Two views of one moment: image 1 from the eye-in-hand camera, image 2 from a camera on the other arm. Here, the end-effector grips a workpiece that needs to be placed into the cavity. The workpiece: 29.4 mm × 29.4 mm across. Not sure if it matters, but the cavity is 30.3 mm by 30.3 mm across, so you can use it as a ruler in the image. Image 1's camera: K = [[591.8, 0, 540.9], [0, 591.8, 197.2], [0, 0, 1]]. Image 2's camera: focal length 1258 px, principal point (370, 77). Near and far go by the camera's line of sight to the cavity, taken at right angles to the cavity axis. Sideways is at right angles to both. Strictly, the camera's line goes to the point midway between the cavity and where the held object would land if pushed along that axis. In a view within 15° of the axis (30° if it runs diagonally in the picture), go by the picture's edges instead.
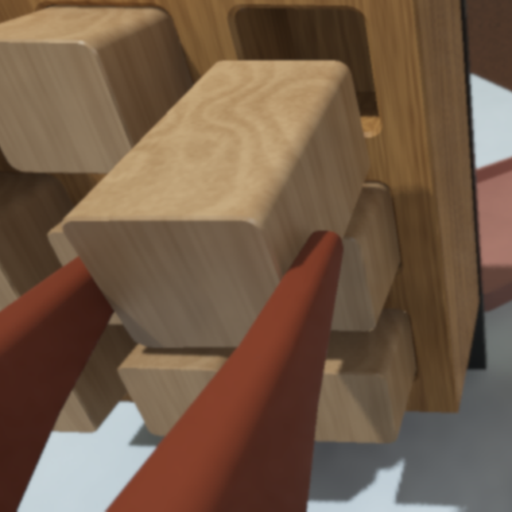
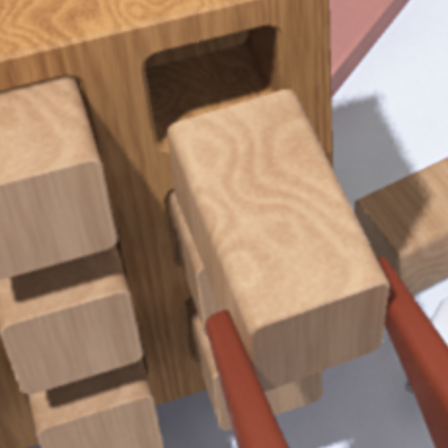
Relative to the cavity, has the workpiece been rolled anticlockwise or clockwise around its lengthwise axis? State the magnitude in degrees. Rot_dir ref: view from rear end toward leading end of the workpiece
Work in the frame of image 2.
0°
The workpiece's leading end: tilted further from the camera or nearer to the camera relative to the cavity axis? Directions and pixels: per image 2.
Nearer
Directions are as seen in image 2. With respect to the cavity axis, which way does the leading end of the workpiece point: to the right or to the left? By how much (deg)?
1° left
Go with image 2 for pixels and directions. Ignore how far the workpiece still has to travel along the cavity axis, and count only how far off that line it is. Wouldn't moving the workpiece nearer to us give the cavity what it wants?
Yes
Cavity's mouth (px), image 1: (308, 74)
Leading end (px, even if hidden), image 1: (296, 120)
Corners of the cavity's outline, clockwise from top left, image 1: (228, 8), (362, 10), (380, 134), (260, 131)
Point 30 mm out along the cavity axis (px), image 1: (251, 127)
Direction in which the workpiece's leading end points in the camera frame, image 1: [-0.01, -0.61, 0.79]
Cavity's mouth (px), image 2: (217, 90)
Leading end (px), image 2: (233, 144)
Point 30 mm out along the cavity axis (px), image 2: (256, 185)
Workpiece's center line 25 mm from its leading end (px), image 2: (272, 232)
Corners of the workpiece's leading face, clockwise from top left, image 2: (167, 124), (292, 86), (292, 161), (177, 198)
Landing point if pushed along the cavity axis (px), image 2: (219, 111)
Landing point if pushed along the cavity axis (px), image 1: (314, 101)
